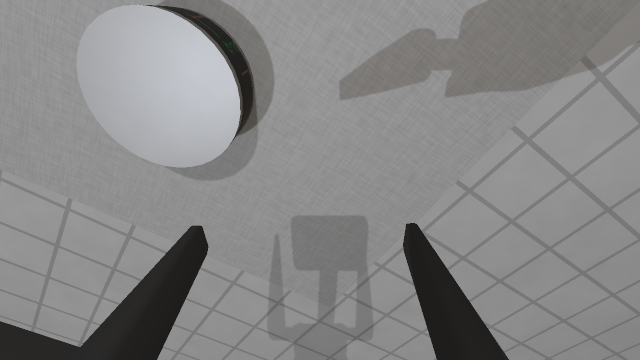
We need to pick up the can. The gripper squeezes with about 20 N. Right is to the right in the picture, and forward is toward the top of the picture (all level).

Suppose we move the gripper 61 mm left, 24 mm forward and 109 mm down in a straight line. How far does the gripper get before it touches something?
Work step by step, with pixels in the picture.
Path of the gripper's tip: [303, 235] to [214, 82]
Height above the table: 119 mm to 10 mm
After 99 mm, a finger hits the can at [169, 111].
Answer: About 99 mm
